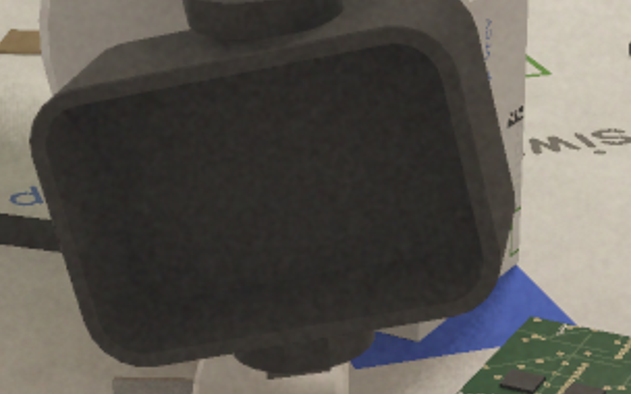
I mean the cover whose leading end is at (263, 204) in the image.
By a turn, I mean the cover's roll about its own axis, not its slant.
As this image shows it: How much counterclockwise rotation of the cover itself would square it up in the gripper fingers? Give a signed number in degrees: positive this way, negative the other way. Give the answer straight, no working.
-9.1
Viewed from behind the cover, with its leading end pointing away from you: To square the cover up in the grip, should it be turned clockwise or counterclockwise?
Counterclockwise
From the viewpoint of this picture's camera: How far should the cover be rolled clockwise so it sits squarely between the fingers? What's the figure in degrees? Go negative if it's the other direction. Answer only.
9.1
